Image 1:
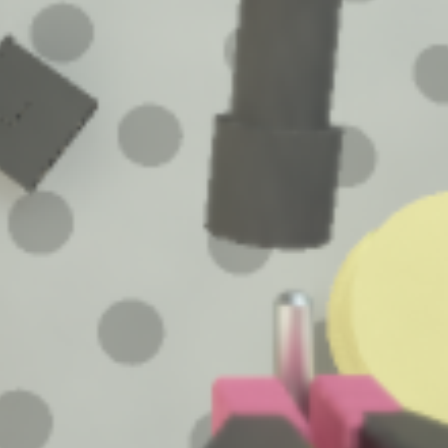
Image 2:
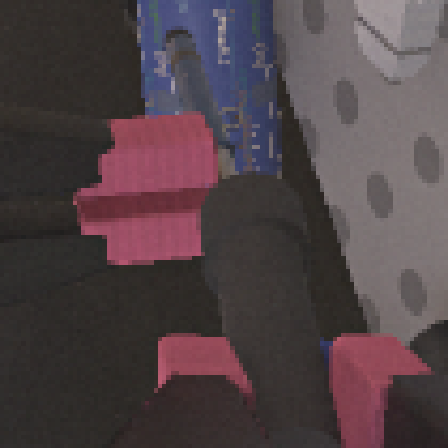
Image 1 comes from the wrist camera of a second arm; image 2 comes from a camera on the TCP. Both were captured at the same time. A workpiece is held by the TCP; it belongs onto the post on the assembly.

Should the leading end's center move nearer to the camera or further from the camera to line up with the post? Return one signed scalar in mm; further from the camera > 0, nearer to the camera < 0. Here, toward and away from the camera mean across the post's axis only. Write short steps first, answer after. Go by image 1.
Image 1: leading end at (267, 234), post at (293, 292)
Image 2: leading end at (251, 218), post at (235, 220)
Let g be the gap along the axis, d the offset away from image 1's camera, and s the offset to the right in image 1
s ≈ -3.6 mm
In image 1 it looks 7.7 mm out along the axis: 0.97 g + 0.23 d = 7.7
In image 2 it looks 2.5 mm across the axis (right is positive): 0.92 d - 0.4 s = 2.5
Solving: g = 7.7 mm, d = 1.2 mm
Answer: -1.2

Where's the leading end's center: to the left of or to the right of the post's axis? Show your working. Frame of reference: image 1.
Leading end at (267, 234), post at (293, 292)
Gap along the axis ≈ 7.7 mm
Pushed straight on, it lands at (267, 289)
Its miss has a component of 26.8 px to the left
Scale that way ≈ 7.4 px/mm
Offset = 26.8 / 7.4 = 3.6 mm
Answer: left

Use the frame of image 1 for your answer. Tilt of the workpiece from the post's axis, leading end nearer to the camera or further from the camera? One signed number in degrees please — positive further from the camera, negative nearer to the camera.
2

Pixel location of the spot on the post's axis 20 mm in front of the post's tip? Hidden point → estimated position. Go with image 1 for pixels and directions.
(294, 143)

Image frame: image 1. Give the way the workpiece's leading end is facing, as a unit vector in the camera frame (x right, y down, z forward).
[-0.07, 0.96, 0.26]

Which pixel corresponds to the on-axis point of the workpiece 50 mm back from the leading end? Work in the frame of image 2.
(281, 396)

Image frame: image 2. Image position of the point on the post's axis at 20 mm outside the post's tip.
(250, 269)

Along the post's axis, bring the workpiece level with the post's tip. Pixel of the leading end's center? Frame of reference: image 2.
(245, 201)

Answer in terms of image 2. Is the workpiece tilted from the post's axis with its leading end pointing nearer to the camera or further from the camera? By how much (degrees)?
nearer, 5°

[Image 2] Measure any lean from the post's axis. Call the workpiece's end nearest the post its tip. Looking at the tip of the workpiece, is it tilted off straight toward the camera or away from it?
Toward
